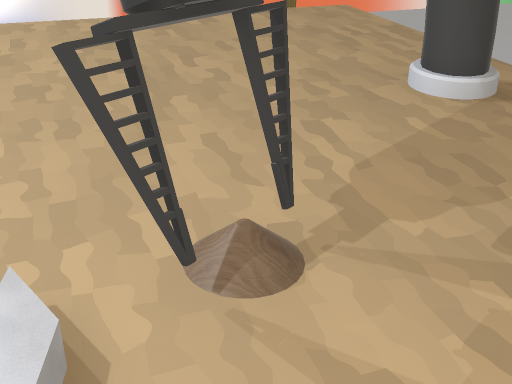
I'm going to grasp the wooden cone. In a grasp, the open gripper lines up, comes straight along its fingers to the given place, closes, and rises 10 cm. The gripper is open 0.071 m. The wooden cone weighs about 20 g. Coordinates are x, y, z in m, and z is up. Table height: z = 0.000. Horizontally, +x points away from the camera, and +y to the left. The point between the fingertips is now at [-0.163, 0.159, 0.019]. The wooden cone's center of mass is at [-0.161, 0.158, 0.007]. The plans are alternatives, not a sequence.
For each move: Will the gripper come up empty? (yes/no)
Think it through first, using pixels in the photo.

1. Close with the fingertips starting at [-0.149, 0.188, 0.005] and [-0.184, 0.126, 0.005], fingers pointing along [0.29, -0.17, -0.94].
Open fingertips: [193, 240] and [304, 279]
Their height above the table: 0.005 m
Way in: clear.
The fingers overlap it by 0.017 m from their tips.
They meet a corner or a slope.
That's too steep for friction to hold.
Answer: yes

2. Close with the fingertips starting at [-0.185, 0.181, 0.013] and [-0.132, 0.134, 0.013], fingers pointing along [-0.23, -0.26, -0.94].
Open fingertips: [198, 265] and [285, 214]
Their height above the table: 0.013 m
Way in: clear.
The fingers overlap it by 0.012 m from their tips.
They meet a corner or a slope.
That's too steep for friction to hold.
Answer: yes
